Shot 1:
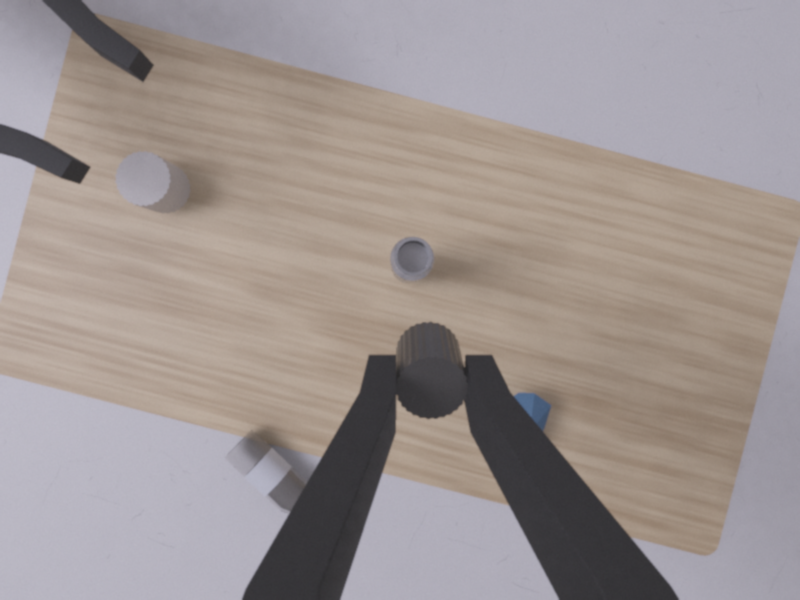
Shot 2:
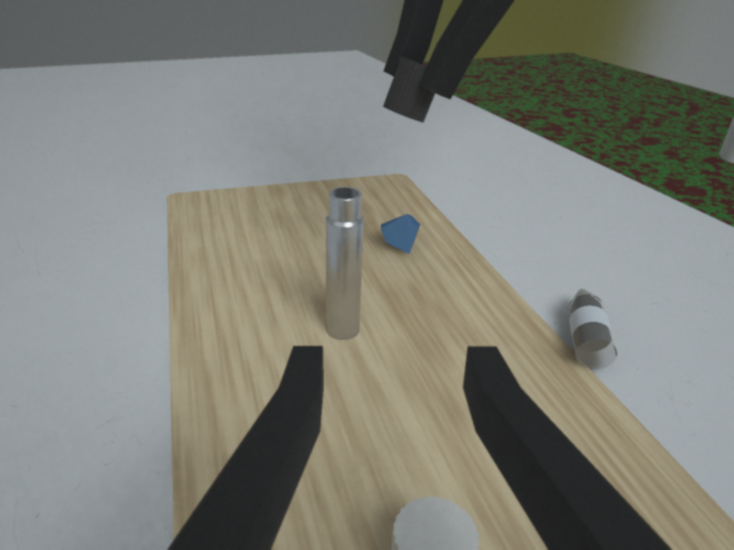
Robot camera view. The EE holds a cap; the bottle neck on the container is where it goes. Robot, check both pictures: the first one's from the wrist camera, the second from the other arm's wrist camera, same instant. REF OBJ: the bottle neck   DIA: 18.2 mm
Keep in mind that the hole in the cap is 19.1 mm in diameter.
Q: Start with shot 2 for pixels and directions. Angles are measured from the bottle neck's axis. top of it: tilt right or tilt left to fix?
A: left
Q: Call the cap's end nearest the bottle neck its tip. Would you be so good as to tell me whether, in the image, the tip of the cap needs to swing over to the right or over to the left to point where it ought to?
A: It needs to swing 18° over to the right.
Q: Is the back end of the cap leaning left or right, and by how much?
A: Right, 18°
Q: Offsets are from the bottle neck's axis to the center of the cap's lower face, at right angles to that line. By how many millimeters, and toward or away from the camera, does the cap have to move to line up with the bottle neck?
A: 25.0 mm toward the camera.
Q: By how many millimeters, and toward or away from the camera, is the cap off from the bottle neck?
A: 25.0 mm away from the camera.
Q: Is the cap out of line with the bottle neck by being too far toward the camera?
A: No
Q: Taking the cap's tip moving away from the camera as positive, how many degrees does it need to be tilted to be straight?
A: 12°
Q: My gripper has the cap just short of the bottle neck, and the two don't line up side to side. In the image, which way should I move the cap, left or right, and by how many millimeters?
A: Left, 30.1 mm
